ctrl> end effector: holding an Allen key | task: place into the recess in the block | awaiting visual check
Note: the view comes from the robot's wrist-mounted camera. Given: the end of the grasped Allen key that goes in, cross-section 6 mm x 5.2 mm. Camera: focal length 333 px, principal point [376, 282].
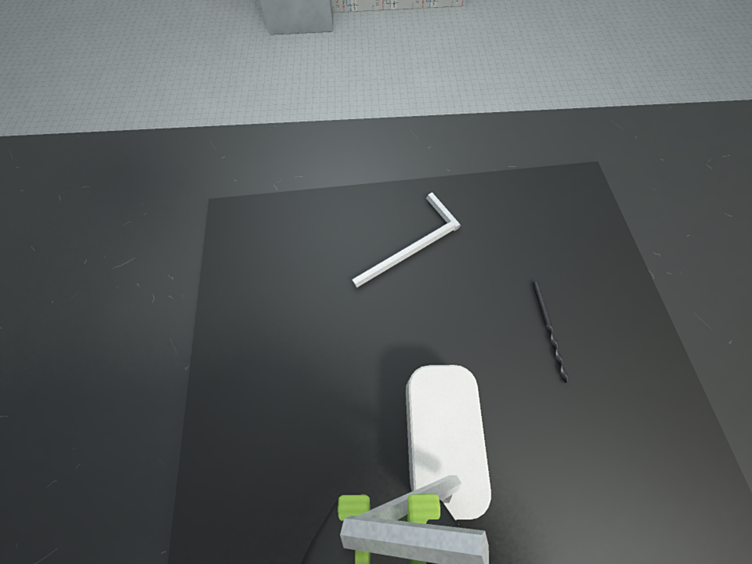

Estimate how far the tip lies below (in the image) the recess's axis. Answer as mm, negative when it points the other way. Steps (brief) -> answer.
Tip at [454, 482], recess at [444, 495]
Gap along the axis ≈ 7.8 mm
Pushed straight in, it lands at [450, 479]
Its miss has a component of 16.1 px toward the top of the picture
Scale that way ≈ 2.82 px/mm
Offset = 16.1 / 2.82 = 5.7 mm
Answer: -5.7

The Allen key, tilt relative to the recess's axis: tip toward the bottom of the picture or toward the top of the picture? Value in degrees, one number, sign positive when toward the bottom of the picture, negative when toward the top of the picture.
0

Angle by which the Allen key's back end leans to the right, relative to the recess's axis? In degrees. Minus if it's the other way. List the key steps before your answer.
Tip at [454, 482]
50 mm back along its center line: [404, 508]
If it were straight, that would be at [492, 515]
The difference has a component of 84.2 px to the left
At about 3.8 px/mm, that's 84.2 / 3.8 = 22.2 mm
Its back end leans asin(22.2 / 50) = 26° that way, so its tip points to the right
Answer: -26

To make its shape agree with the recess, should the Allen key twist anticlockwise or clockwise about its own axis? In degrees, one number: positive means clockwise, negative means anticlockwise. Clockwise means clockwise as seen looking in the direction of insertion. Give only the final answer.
0

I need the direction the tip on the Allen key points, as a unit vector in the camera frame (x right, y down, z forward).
[0.46, 0.35, 0.82]

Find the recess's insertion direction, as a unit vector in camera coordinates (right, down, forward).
[0.02, 0.39, 0.92]

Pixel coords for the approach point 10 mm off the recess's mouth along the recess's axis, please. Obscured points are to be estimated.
[449, 500]

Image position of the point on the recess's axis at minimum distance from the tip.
[448, 499]
